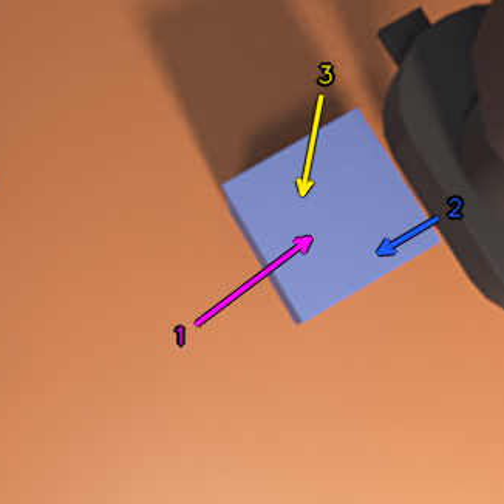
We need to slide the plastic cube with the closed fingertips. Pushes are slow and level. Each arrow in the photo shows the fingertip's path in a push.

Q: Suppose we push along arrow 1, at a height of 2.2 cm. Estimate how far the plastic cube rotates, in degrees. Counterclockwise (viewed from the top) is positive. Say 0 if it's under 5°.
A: 0

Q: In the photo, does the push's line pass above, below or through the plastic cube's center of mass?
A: Through it

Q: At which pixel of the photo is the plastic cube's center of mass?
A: [324, 225]

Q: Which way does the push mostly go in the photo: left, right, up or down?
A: right

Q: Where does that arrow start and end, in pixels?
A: From [197, 323] to [309, 238]
